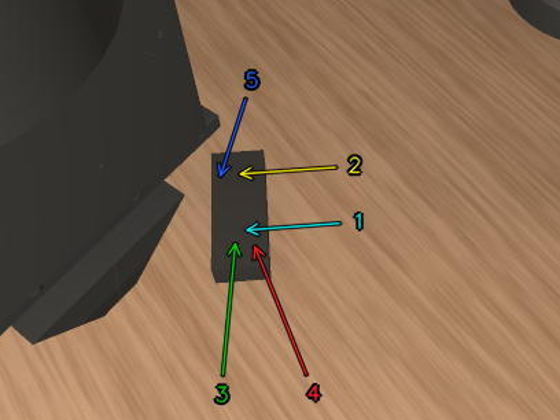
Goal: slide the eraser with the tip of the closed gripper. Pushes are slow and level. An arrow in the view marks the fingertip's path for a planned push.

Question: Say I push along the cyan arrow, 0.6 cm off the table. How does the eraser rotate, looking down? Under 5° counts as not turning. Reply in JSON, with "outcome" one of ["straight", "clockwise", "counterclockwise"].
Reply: {"outcome": "clockwise"}
